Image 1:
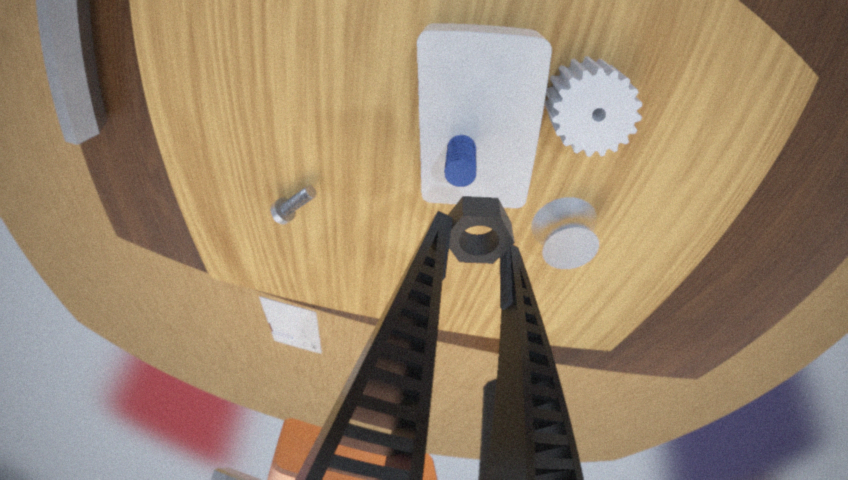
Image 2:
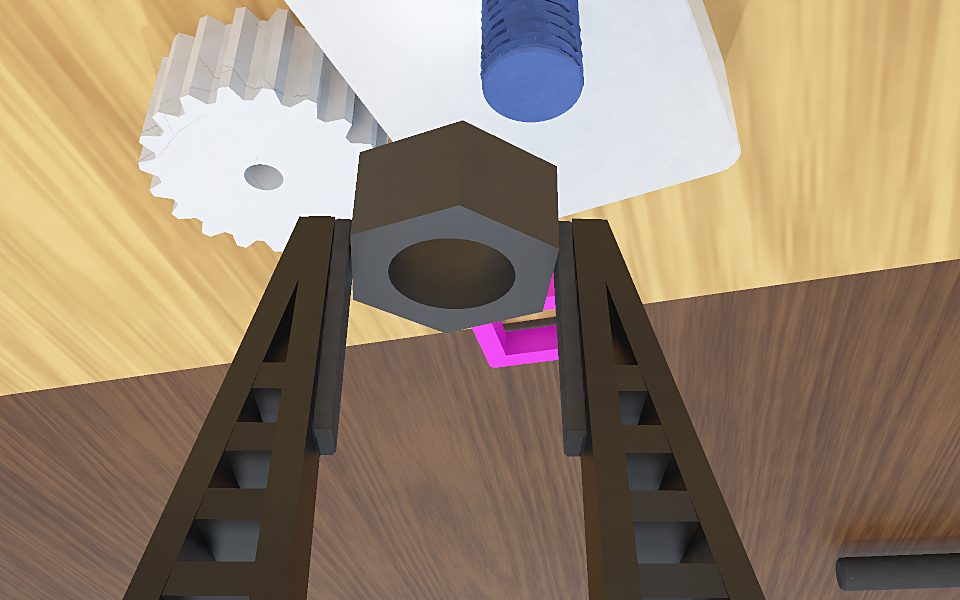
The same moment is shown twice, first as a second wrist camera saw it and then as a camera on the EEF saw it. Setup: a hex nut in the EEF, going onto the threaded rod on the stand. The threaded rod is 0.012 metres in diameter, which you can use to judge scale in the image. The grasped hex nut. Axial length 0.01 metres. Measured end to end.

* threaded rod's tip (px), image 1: [460, 174]
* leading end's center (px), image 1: [477, 220]
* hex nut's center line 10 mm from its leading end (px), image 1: [479, 241]
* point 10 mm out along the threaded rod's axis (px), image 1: [459, 191]
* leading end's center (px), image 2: [455, 192]
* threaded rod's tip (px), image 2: [532, 88]
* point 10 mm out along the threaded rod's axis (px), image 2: [534, 152]
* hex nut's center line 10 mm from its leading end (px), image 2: [451, 273]
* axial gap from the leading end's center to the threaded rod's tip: 17.7 mm
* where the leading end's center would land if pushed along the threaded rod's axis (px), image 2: [458, 72]
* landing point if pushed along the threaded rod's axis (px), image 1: [477, 188]
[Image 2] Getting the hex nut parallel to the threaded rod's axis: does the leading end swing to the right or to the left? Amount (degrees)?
1° left
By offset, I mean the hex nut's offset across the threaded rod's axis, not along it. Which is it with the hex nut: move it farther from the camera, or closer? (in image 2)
Move it farther from the camera, 2.4 mm.
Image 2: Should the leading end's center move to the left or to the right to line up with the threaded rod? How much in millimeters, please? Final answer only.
8.3 mm right
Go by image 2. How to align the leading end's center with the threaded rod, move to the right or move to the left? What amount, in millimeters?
8.3 mm right
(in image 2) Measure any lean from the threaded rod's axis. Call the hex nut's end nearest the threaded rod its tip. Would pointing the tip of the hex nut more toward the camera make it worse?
Yes
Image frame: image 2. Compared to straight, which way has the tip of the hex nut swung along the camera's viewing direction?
Toward the camera
